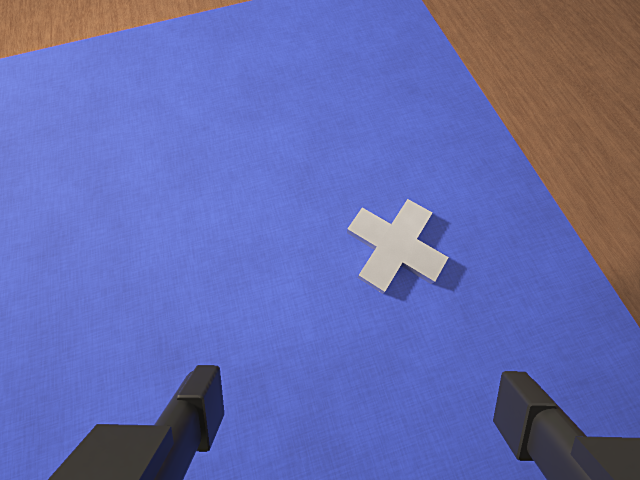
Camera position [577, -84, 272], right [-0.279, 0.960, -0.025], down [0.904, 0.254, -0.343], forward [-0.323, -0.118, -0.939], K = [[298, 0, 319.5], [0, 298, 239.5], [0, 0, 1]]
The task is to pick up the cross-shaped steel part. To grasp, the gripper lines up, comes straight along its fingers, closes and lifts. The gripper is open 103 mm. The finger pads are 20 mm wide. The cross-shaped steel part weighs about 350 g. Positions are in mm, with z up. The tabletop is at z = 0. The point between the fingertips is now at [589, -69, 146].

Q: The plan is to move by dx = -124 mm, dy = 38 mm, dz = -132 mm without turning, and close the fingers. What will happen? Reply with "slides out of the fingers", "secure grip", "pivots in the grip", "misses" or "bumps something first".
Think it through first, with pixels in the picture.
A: Open fingertips: [360, 240] and [474, 241]
Their height above the table: 14 mm
Way in: clear.
The fingers overlap it by 4 mm from their tips.
They meet a corner or a slope.
That's too steep for friction to hold.
Answer: slides out of the fingers

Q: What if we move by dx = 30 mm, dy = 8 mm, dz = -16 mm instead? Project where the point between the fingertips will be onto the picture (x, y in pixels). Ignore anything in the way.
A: [354, 477]

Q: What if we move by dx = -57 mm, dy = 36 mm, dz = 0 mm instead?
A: [472, 276]
